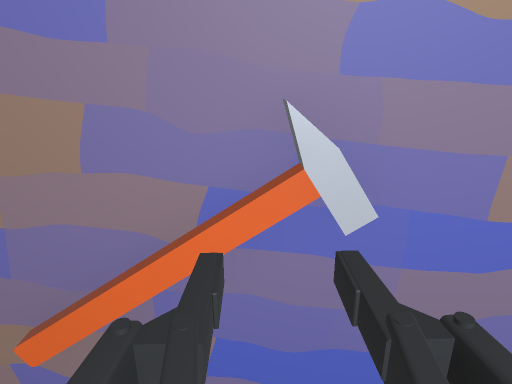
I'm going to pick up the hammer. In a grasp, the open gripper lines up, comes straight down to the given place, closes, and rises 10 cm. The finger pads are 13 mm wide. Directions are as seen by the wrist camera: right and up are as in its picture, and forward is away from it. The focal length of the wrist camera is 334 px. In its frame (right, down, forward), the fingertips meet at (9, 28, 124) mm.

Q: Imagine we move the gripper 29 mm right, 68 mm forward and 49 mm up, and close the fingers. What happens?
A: It's held firmly, and lifts cleanly.

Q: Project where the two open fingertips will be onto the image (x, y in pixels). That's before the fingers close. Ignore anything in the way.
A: (285, 154) and (357, 154)

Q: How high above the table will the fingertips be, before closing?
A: 16 mm
